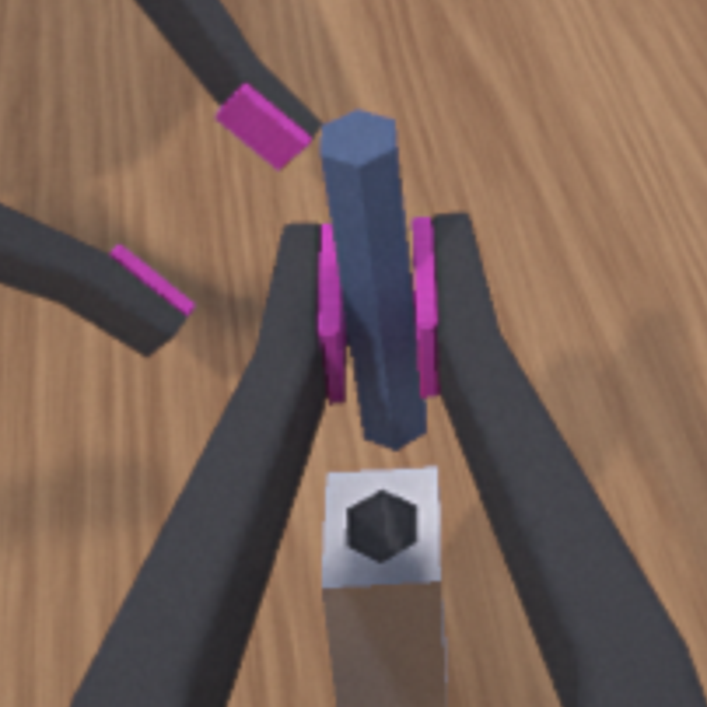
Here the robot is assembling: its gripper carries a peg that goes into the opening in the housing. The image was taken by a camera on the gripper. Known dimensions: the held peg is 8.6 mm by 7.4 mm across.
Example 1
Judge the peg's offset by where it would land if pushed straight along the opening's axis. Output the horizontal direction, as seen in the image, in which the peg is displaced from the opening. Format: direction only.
right
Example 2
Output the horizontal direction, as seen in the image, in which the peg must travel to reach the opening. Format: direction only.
left
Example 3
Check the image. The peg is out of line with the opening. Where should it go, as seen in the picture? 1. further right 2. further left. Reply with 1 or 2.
2
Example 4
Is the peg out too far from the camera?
Yes
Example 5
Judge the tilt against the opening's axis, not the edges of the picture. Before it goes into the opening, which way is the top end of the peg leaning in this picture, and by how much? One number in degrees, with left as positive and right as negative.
2°
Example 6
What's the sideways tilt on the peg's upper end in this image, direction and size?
Left, 2°
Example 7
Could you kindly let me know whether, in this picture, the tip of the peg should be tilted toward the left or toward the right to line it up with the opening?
The tip should be tilted toward the left.
